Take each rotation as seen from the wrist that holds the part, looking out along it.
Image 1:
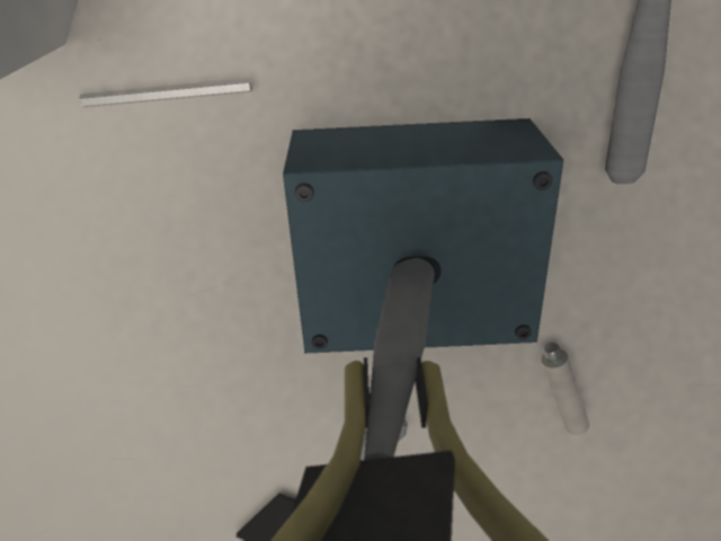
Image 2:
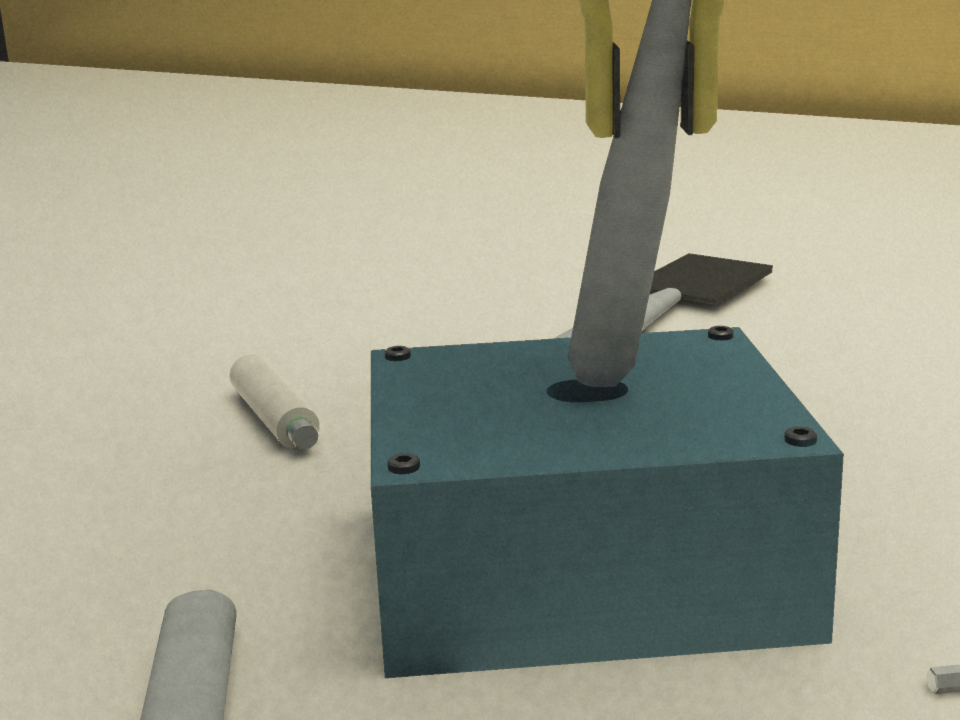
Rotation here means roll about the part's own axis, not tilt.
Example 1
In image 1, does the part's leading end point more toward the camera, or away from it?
Away
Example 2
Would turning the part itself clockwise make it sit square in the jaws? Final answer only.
Yes
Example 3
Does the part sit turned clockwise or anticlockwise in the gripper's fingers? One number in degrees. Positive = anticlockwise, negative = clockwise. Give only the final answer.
21
